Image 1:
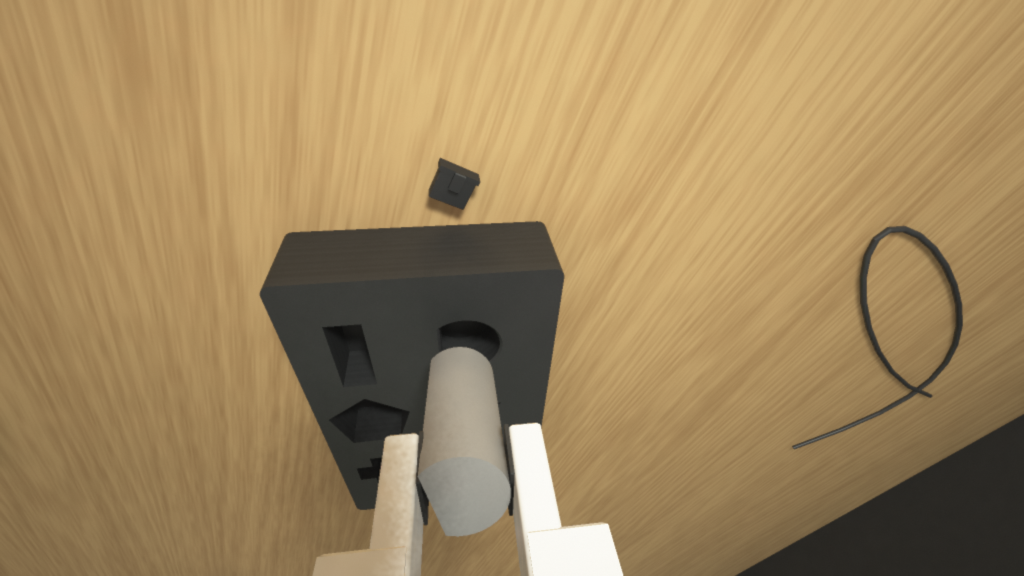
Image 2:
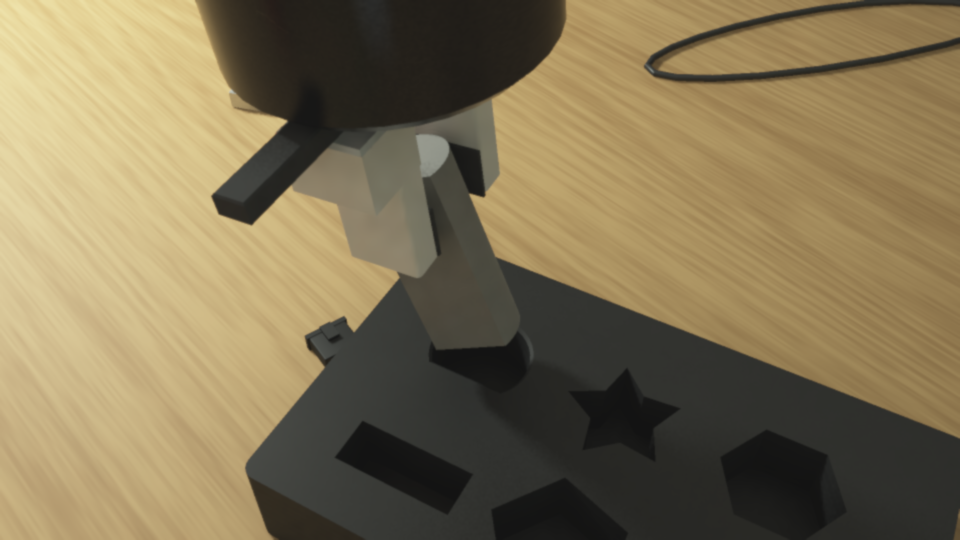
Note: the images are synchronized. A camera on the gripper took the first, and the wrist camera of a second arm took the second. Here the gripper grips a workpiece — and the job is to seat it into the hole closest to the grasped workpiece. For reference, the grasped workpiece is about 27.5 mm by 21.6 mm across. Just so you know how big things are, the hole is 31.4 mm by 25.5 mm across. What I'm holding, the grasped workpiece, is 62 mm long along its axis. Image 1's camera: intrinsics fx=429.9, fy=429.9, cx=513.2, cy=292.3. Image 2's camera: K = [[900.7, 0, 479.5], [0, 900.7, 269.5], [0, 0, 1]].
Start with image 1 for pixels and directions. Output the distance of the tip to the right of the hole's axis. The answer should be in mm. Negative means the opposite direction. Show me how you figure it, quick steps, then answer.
Tip at (459, 377), hole at (464, 348)
Gap along the axis ≈ 15.4 mm
Pushed straight in, it lands at (457, 349)
Its miss has a component of 7.1 px left
Scale that way ≈ 2.35 px/mm
Offset = 7.1 / 2.35 = 3.0 mm
So: -3.0

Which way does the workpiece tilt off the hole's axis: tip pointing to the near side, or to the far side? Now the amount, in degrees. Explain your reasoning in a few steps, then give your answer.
If it were straight, the workpiece would be seen about 52° from end-on
It's seen about 31° from end-on
Its rear end leans 52 - 31 = 21° to the near side, so its tip points to the far side
So: far side, 21°

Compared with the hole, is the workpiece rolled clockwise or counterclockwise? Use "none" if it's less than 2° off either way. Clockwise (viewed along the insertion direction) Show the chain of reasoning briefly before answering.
Across its tip, its midline runs from (433, 385) to (484, 369)
Matched to the hole, that would run from (432, 379) to (485, 375)
So it's rolled about 15° counterclockwise
So: counterclockwise
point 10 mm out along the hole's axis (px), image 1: (465, 366)
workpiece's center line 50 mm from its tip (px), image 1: (459, 467)
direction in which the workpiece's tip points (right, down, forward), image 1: [-0.12, -0.34, 0.93]
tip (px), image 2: (476, 329)
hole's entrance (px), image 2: (481, 353)
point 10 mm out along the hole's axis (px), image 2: (481, 333)
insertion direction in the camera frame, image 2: [0.00, 0.69, 0.73]
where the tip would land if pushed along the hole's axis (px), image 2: (476, 360)

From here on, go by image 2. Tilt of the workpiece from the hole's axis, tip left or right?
right
